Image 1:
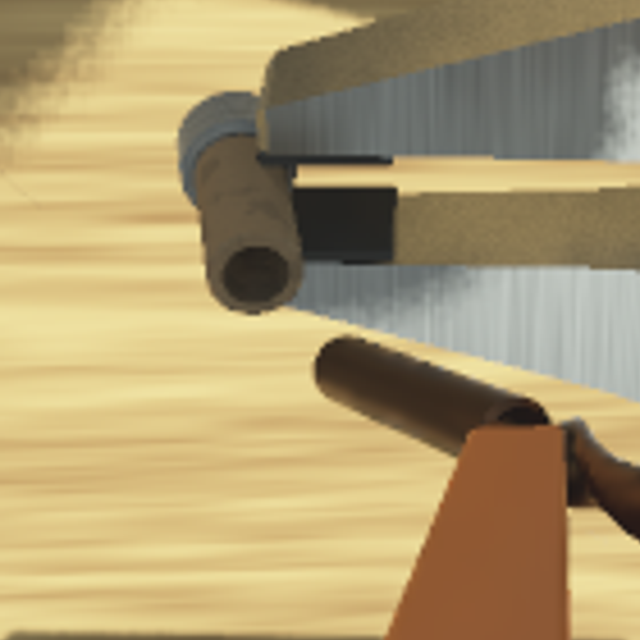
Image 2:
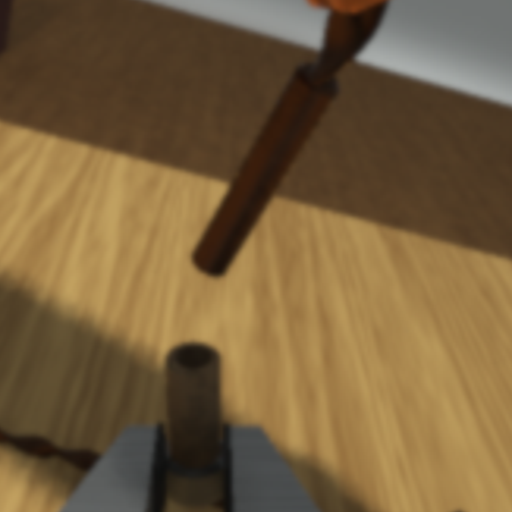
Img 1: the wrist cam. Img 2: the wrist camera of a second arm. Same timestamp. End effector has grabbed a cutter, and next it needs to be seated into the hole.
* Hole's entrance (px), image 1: (256, 275)
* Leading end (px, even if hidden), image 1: (343, 368)
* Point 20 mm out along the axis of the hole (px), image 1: (274, 386)
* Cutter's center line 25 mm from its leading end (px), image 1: (453, 413)
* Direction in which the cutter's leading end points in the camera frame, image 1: [-0.46, -0.03, 0.88]
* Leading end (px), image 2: (208, 264)
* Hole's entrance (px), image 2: (193, 356)
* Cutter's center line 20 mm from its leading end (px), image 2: (262, 172)
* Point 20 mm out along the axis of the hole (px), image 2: (191, 257)
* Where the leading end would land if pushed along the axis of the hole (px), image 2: (208, 378)
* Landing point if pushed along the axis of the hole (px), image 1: (316, 245)

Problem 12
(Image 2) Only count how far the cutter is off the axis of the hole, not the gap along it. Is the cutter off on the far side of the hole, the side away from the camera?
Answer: No

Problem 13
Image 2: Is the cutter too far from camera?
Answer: No

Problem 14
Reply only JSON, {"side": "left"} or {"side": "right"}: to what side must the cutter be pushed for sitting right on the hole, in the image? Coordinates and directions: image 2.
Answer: {"side": "left"}

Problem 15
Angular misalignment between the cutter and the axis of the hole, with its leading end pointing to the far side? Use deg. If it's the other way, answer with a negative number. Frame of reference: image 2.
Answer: 16

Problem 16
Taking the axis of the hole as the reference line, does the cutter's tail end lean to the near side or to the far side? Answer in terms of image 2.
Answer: Near side

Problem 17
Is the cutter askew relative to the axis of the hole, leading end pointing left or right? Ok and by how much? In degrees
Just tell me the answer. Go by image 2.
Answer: 22° left

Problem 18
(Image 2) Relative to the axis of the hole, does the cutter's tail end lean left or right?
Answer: Right

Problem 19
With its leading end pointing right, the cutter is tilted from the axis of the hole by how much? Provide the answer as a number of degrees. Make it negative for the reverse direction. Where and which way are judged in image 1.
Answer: -17

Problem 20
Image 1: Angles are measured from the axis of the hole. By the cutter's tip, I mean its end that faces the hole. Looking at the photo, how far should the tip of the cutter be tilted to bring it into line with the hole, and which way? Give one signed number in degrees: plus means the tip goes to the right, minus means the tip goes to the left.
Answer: 17°

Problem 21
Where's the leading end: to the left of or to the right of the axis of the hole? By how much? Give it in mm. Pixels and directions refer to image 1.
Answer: 6.4 mm right

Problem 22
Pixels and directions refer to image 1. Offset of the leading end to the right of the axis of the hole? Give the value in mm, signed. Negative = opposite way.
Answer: 6.4
